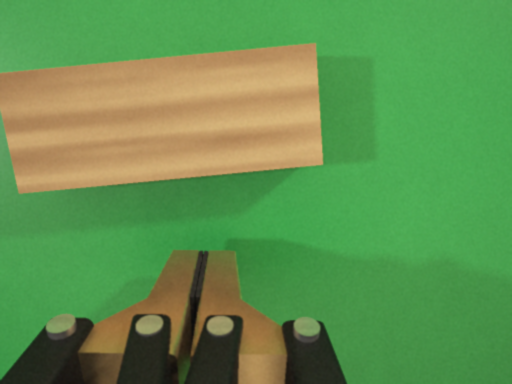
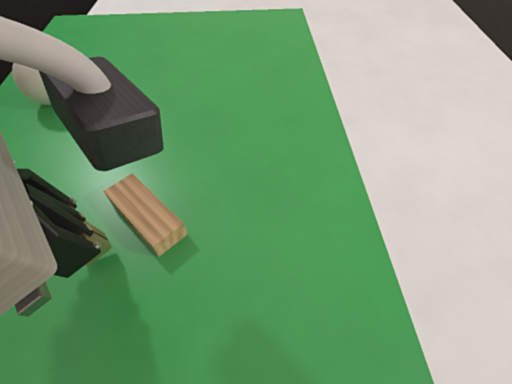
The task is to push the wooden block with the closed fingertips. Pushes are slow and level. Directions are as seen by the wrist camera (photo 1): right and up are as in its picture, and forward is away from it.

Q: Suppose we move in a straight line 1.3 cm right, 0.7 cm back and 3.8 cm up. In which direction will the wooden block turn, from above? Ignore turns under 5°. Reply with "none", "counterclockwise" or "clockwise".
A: counterclockwise

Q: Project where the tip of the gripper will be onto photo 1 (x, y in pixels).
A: (254, 129)

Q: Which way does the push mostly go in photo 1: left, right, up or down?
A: up

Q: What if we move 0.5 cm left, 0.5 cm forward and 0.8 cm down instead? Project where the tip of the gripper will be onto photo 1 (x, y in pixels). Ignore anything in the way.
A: (189, 309)

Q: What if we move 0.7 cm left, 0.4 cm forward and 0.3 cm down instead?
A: (180, 291)
